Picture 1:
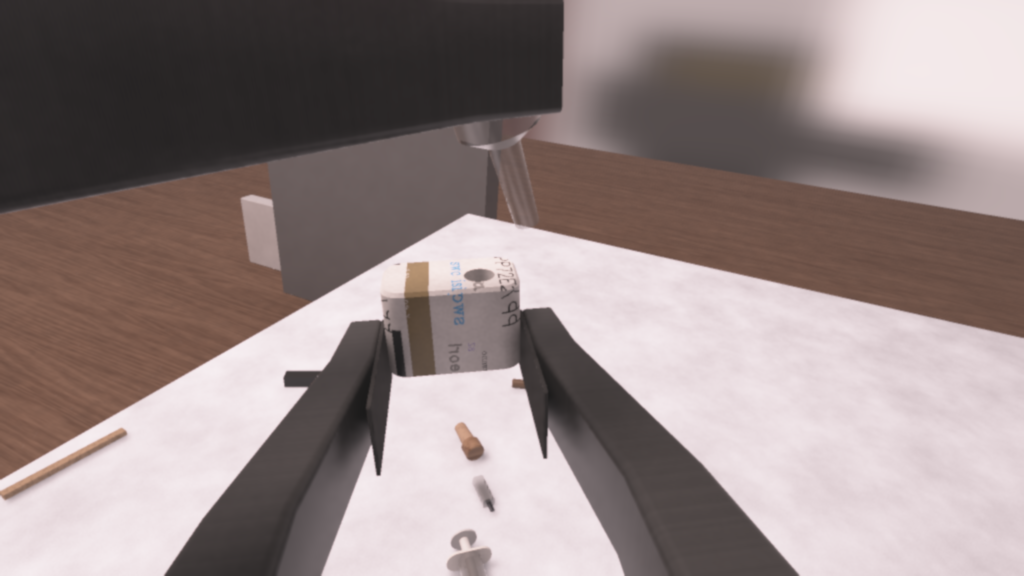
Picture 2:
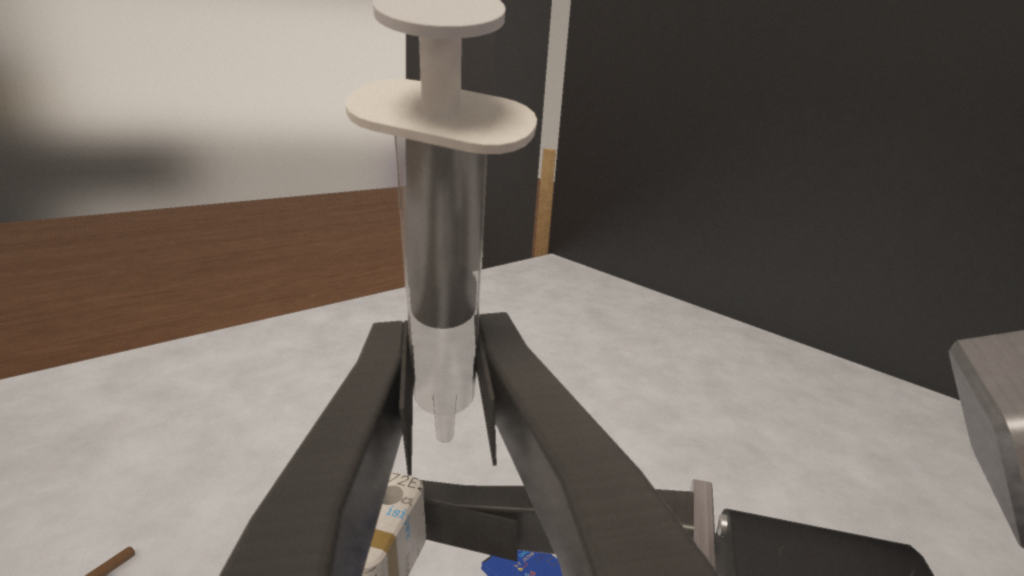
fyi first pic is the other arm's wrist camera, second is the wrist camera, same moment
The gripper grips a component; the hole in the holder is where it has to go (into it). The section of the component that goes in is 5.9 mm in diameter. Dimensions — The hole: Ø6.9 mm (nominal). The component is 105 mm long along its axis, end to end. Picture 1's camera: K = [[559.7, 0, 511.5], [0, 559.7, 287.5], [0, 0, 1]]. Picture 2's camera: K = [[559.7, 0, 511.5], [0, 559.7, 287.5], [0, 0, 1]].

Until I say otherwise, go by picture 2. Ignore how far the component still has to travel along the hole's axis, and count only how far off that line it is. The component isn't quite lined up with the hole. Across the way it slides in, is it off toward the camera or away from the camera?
away
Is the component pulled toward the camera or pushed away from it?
pushed
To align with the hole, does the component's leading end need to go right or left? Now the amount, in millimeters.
Left, 15.1 mm
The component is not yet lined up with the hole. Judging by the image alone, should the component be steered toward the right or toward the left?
Toward the left
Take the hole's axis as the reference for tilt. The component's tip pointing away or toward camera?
away
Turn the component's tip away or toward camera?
toward
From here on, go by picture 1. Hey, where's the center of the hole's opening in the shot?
(479, 275)
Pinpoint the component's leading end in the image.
(527, 222)
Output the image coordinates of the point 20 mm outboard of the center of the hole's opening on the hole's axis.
(475, 186)
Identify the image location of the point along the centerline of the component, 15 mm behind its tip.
(505, 149)
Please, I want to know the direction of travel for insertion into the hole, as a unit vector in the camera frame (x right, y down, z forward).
[0.01, 0.90, 0.44]
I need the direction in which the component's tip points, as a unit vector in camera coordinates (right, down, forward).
[0.26, 0.78, 0.57]
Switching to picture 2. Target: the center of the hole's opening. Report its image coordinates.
(390, 495)
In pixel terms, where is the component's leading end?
(445, 435)
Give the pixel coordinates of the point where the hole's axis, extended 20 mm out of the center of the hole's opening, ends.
(385, 435)
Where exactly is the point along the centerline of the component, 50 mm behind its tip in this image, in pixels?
(443, 296)
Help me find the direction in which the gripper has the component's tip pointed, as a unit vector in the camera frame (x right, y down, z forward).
[-0.07, 0.74, 0.67]
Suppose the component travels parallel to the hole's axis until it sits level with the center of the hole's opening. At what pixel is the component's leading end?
(446, 481)
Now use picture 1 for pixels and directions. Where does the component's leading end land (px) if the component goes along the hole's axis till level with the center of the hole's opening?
(527, 297)
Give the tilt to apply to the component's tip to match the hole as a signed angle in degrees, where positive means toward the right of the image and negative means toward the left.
-14.8°
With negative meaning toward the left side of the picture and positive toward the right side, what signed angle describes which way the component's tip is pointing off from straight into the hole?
+14.8°
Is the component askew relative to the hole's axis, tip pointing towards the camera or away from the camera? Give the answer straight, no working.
Away
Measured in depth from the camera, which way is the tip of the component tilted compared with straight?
Away from the camera
